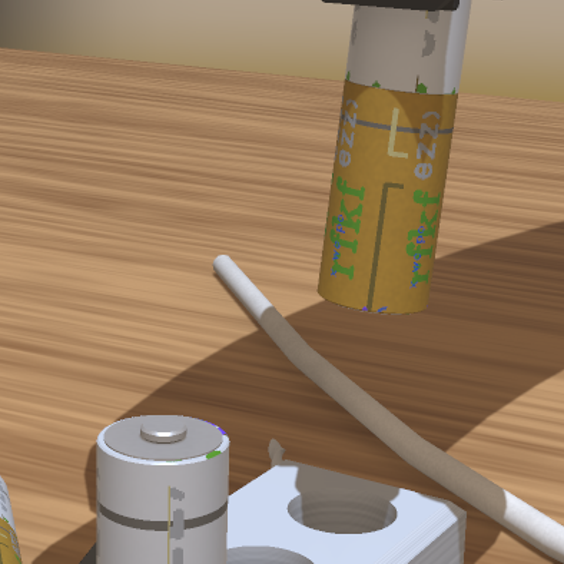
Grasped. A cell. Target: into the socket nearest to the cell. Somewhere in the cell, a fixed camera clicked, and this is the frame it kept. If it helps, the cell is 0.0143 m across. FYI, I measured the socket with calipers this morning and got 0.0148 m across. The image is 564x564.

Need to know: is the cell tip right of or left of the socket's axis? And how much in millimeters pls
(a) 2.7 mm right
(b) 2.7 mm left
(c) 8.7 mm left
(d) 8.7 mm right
a
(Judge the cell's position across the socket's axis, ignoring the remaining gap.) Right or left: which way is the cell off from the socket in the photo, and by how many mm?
Right, 2.7 mm
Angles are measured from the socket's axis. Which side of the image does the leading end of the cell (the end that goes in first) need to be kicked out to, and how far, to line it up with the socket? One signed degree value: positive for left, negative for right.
-5°
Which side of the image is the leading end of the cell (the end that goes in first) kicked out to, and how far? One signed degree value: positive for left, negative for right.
5°
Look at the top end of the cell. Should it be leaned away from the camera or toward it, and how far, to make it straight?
Toward the camera, 3 degrees
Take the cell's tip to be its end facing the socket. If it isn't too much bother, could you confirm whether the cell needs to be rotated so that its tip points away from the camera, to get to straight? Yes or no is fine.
Yes
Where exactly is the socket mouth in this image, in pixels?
(342, 510)
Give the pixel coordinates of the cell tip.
(372, 300)
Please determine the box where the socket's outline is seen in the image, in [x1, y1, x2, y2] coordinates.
[287, 488, 397, 534]
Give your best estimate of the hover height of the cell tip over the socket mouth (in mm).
29.8 mm
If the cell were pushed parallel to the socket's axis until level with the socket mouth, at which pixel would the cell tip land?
(362, 515)
